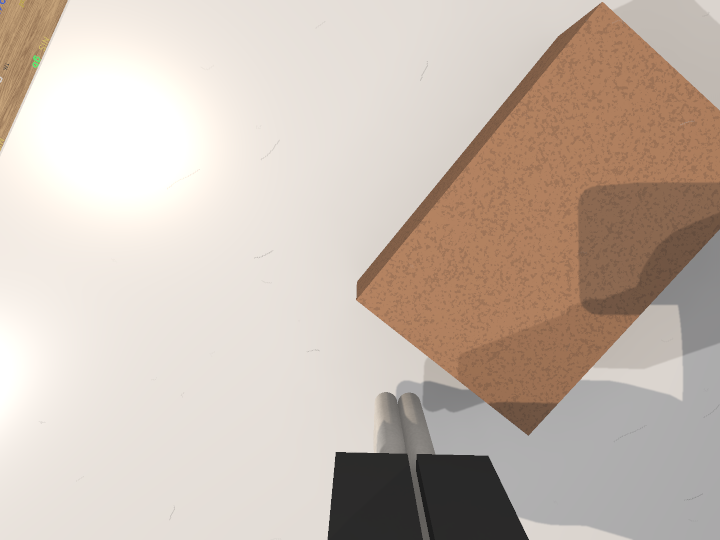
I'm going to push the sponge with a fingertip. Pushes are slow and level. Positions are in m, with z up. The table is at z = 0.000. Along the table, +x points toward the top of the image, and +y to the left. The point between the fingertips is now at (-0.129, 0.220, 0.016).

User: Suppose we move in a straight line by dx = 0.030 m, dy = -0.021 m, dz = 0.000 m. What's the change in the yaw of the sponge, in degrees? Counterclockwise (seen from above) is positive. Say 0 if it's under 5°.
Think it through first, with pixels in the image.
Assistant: The push goes from (396, 422) to (462, 337).
In the image, it goes mostly up.
The center of mass is at (543, 230).
The push's line passes through the center of mass.
Pushing up, through the center of mass, slides it with almost no turn.
Answer: 0

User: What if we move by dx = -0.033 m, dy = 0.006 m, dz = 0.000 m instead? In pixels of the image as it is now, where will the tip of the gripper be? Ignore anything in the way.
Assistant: (377, 509)
